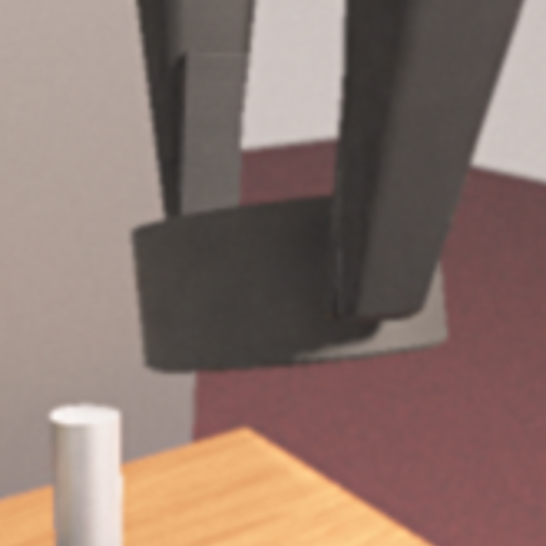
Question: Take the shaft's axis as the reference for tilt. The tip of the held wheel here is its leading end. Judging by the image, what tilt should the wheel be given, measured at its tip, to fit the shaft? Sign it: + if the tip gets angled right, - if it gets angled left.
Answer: -6°

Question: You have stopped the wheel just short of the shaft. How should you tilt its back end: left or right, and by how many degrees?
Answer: Right, 6°

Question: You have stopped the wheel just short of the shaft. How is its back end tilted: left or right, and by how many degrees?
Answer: Left, 6°

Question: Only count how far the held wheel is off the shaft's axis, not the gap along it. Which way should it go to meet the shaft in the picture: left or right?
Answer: Left

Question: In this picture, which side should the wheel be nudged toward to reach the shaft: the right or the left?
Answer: It should be nudged toward the left.

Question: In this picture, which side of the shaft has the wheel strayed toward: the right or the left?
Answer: It has strayed toward the right.

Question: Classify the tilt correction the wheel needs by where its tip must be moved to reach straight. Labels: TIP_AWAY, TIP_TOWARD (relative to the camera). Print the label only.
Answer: TIP_AWAY

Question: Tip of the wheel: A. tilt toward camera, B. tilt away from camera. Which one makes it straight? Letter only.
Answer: B

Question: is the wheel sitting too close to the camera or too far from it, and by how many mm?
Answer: too far from the camera, 14.0 mm

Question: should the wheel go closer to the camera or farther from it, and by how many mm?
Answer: closer to the camera, 14.0 mm
